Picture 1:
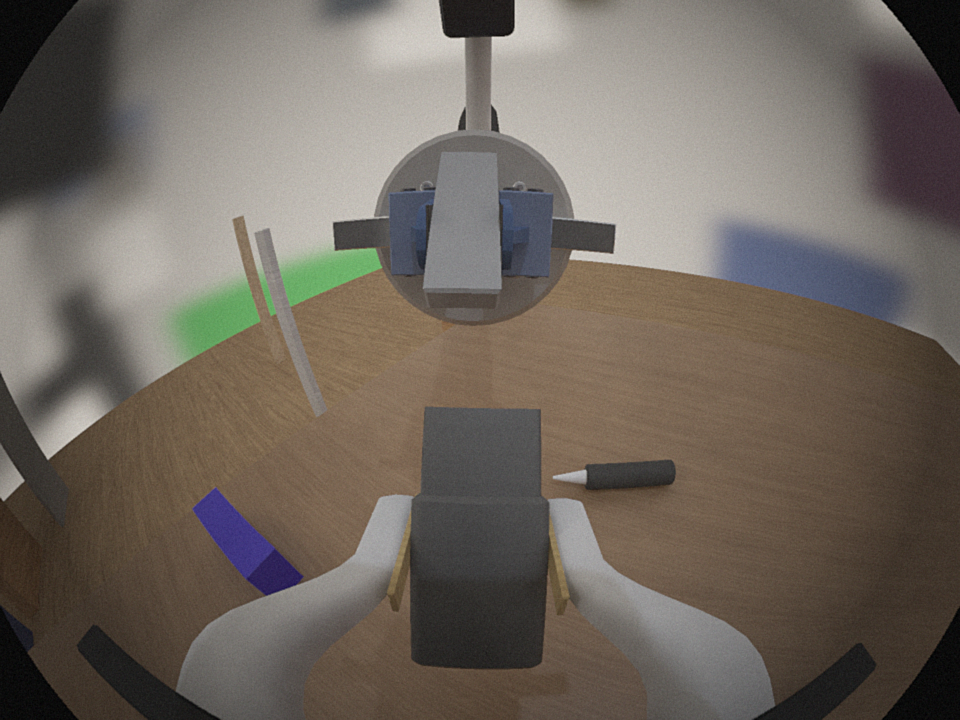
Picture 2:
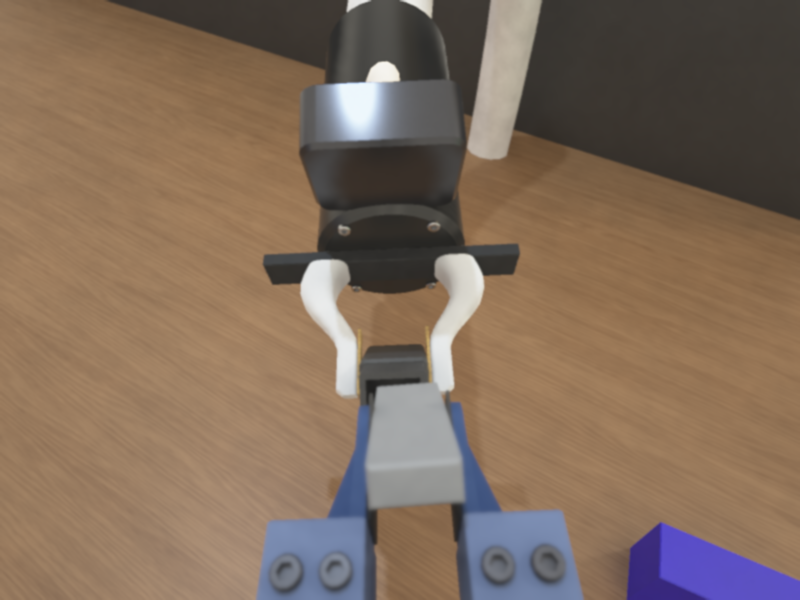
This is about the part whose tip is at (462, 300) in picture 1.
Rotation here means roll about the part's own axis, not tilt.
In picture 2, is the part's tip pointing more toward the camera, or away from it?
Away

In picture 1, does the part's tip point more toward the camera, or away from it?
Toward

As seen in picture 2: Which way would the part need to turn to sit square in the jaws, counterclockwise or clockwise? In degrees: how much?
2° clockwise
